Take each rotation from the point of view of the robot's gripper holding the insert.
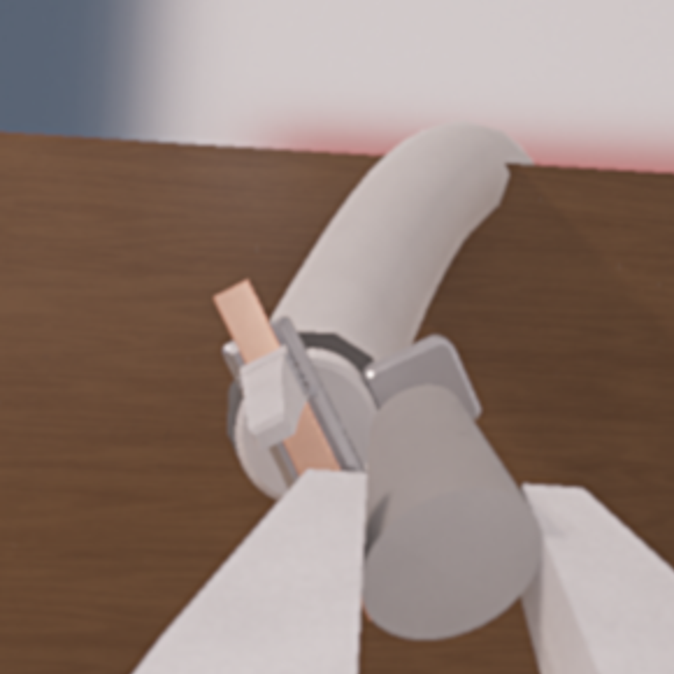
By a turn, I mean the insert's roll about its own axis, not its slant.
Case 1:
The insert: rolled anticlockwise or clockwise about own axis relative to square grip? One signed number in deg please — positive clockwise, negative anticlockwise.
-30

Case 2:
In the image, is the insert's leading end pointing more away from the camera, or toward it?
away
